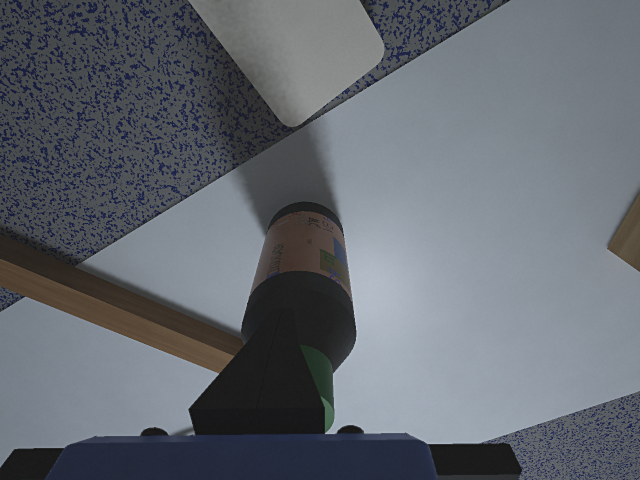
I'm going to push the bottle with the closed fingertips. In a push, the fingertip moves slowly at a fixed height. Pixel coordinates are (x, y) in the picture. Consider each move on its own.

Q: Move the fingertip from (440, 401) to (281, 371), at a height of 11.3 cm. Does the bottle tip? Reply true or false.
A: true

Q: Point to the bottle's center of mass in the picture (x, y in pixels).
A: (302, 287)

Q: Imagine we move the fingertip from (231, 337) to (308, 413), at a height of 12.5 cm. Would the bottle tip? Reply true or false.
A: true
